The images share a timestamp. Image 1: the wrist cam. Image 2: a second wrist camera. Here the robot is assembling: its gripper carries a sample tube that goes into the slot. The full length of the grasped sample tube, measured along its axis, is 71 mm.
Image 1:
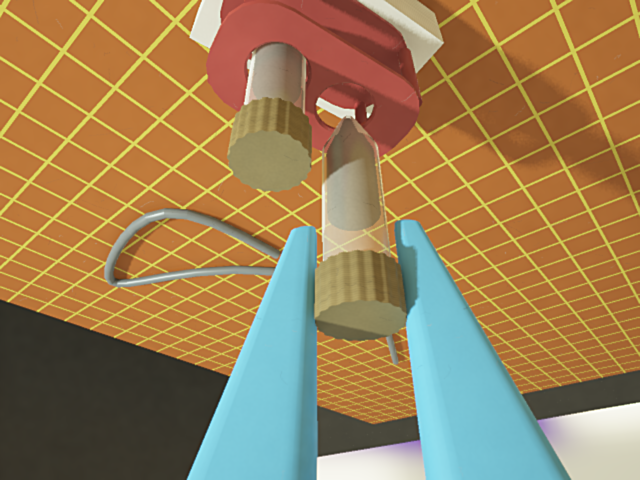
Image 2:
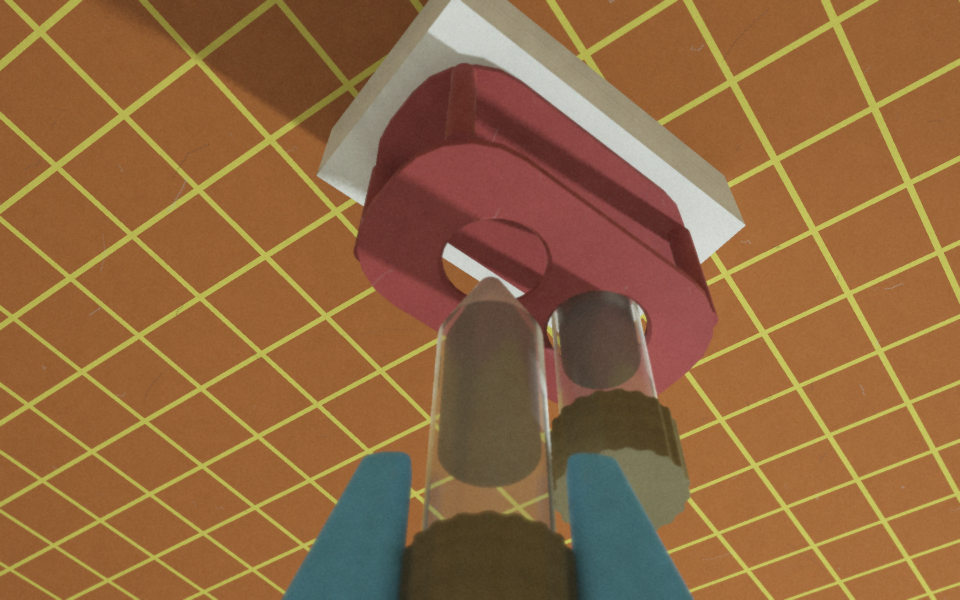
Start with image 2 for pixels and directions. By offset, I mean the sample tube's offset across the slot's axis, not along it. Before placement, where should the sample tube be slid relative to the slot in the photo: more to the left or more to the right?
It should be slid more to the right.
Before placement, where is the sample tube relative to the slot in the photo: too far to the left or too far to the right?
It's too far to the left.
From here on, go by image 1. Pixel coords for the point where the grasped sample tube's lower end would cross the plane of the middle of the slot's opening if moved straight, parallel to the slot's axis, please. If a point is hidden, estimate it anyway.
x=347, y=109
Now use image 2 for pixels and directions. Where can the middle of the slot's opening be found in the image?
x=494, y=265
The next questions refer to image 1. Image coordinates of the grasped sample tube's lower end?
x=348, y=120
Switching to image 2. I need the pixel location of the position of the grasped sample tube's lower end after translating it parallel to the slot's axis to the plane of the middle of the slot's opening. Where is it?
x=490, y=266
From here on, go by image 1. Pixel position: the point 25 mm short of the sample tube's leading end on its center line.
x=351, y=176
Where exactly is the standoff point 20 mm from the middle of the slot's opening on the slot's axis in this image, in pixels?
x=347, y=150
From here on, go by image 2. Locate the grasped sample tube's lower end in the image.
x=490, y=286
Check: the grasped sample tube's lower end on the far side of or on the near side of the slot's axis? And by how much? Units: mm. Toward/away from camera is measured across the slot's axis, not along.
0.1 mm to the far side
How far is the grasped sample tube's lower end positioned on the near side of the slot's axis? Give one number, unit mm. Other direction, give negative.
-0.1
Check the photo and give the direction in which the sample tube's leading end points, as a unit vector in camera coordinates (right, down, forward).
[0.01, -0.60, 0.80]
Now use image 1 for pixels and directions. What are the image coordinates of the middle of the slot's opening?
x=344, y=109
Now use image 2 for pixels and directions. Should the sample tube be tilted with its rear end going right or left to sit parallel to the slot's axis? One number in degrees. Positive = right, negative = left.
0.0
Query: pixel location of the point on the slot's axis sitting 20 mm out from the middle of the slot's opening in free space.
x=494, y=336
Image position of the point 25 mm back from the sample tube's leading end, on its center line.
x=489, y=382
